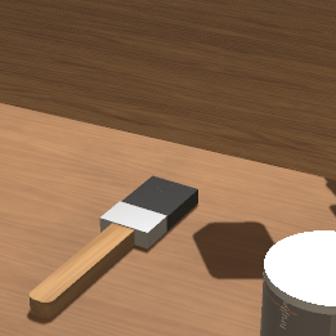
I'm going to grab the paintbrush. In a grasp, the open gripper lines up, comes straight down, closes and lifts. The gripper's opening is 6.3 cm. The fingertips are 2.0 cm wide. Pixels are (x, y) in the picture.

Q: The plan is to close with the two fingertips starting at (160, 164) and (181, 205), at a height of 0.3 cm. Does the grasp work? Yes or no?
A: No
